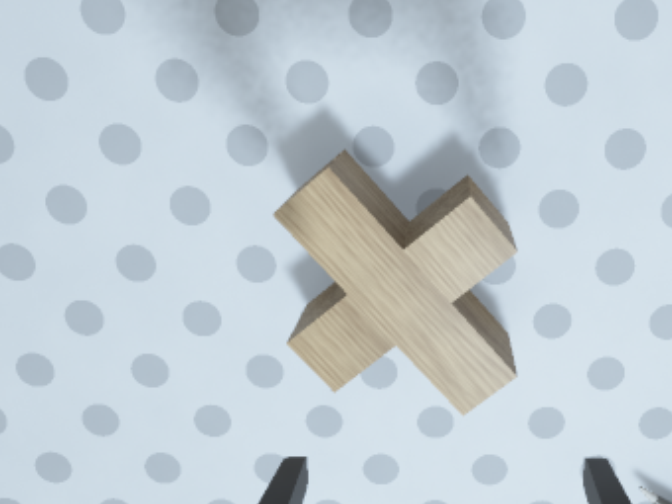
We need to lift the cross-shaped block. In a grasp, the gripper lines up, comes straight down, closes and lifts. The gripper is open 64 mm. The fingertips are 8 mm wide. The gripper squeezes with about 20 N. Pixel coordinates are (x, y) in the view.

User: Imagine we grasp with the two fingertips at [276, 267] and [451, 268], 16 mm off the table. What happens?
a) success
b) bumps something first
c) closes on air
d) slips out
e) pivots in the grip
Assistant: b
